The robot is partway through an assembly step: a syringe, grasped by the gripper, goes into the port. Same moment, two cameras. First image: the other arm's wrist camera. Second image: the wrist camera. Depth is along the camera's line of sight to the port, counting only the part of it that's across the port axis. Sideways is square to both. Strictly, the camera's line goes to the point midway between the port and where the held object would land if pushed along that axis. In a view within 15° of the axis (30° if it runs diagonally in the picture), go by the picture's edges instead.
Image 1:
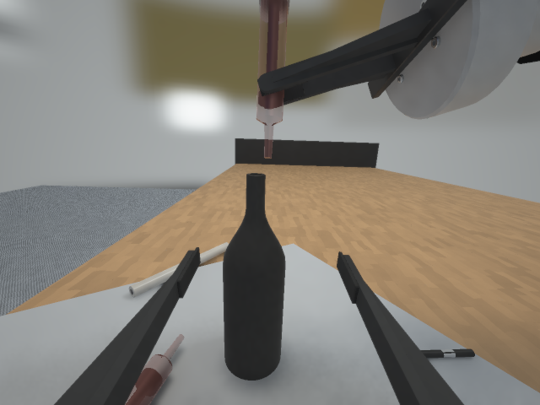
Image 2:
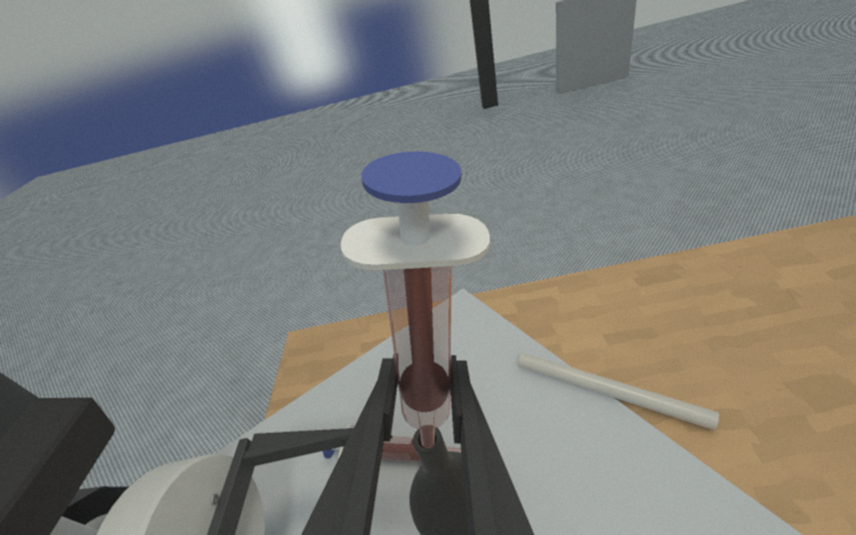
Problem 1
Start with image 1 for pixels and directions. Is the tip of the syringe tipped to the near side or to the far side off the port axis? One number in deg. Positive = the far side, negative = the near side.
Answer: -10
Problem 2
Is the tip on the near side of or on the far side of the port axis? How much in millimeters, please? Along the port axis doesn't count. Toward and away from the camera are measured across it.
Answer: 2 mm to the far side
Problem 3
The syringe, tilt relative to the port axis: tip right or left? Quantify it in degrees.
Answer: 1° left
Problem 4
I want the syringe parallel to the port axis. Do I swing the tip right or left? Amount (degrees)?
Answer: 1° right
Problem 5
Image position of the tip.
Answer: (267, 157)
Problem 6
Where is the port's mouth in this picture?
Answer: (255, 174)
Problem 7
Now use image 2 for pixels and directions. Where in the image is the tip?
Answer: (428, 442)
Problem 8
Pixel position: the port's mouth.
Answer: (427, 438)
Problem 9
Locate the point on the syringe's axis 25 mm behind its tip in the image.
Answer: (425, 403)
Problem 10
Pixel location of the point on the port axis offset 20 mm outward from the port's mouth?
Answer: (415, 410)
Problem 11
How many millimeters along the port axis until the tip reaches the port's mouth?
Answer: 10 mm
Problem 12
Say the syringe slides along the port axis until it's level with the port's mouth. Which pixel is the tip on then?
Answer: (433, 455)
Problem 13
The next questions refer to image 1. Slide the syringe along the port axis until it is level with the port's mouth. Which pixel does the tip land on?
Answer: (267, 174)
